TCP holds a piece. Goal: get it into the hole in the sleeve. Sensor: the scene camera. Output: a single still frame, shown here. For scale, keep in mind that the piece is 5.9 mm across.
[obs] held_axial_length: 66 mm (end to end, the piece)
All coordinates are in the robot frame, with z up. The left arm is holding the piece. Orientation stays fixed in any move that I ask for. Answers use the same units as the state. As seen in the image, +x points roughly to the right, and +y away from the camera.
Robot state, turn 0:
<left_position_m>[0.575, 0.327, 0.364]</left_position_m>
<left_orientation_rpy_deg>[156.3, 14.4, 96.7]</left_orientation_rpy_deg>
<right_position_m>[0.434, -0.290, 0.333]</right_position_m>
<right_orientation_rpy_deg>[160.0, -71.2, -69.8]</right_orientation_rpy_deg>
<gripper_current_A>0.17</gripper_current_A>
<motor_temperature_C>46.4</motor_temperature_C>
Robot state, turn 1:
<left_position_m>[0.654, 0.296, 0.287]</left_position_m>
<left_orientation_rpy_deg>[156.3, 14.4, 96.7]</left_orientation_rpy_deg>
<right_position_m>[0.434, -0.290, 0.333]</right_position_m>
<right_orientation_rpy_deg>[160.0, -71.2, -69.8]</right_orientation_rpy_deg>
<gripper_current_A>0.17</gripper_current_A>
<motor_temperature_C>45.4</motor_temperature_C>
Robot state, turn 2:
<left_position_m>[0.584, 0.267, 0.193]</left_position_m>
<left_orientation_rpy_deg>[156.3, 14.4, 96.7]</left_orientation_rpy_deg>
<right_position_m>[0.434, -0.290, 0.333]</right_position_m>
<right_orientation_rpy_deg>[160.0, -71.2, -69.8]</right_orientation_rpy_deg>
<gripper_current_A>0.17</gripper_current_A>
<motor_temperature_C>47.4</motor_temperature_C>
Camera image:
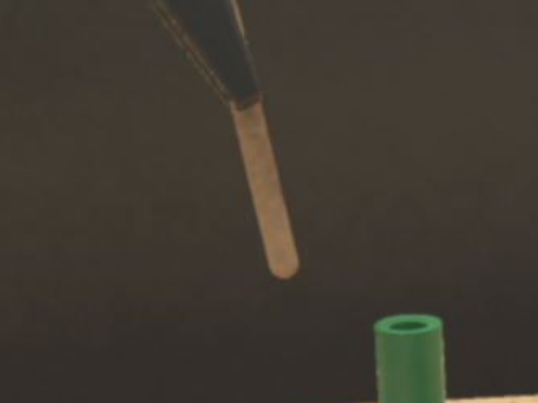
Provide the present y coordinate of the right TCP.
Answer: -0.290
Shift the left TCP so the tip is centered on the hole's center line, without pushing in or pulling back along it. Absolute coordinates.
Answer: [0.609, 0.239, 0.193]
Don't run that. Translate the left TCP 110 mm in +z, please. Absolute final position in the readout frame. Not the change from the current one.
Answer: [0.584, 0.267, 0.303]
